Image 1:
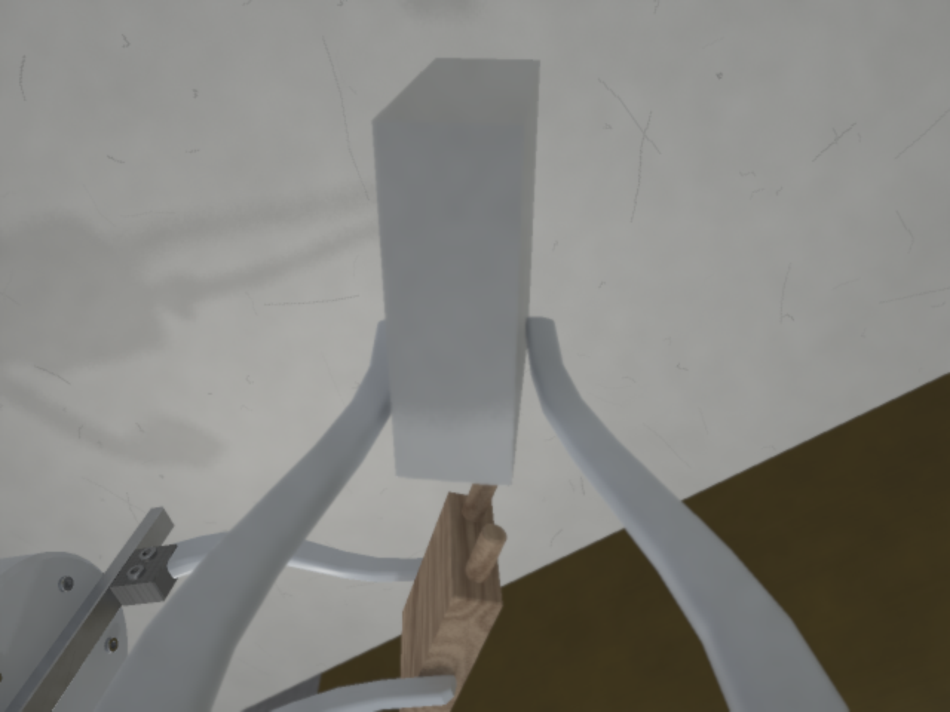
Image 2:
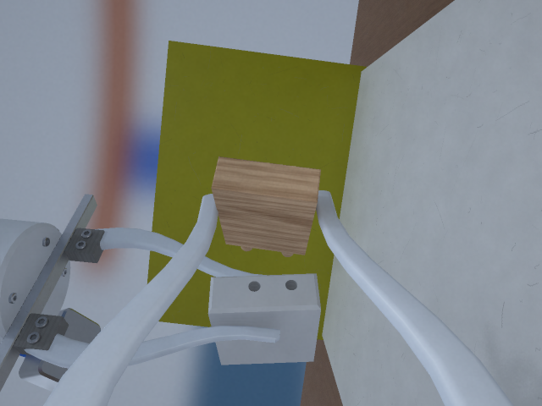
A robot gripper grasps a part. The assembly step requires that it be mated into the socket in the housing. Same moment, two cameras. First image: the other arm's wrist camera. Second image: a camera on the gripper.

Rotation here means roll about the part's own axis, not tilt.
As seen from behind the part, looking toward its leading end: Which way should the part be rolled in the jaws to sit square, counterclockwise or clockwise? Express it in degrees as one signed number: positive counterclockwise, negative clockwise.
+10

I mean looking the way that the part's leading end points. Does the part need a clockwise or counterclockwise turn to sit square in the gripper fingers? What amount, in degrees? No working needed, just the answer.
Counterclockwise, 10°

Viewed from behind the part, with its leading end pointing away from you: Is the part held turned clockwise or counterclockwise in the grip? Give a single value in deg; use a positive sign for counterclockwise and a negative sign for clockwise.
-10
